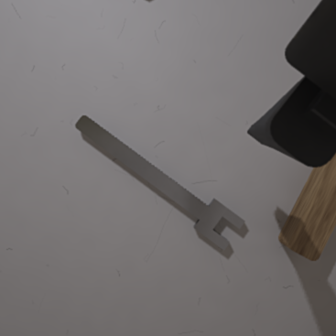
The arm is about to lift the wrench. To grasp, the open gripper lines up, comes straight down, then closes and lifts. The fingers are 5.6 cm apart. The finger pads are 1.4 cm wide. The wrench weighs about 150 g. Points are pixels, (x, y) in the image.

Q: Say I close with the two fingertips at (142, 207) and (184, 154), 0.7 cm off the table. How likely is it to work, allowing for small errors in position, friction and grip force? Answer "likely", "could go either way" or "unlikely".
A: could go either way
